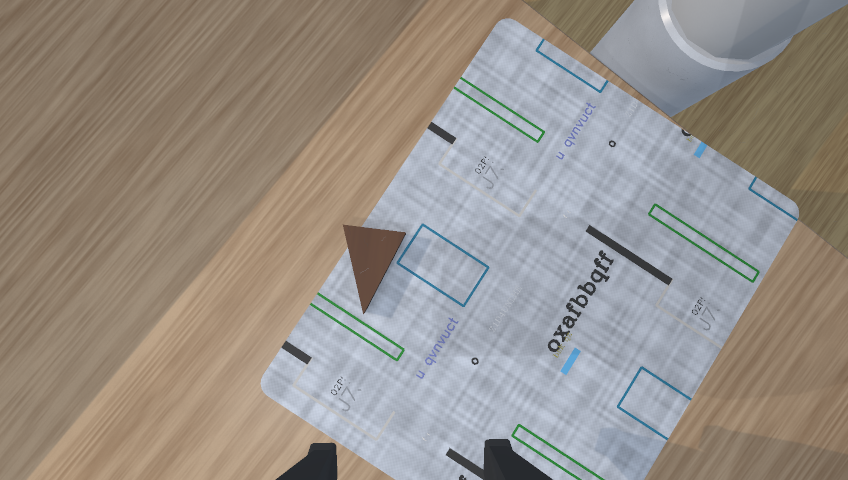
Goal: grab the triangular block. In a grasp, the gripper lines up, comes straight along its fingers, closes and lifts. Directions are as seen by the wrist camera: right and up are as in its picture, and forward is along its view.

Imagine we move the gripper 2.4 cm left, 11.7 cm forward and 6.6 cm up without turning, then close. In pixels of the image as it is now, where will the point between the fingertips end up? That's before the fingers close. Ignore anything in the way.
(376, 254)

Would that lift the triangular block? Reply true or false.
true
